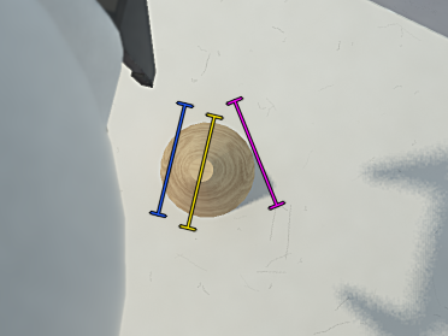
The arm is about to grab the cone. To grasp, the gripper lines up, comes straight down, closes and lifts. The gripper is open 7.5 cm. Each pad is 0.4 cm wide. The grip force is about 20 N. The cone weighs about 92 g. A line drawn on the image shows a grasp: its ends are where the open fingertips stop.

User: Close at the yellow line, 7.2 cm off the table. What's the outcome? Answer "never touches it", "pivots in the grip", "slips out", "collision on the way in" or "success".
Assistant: success
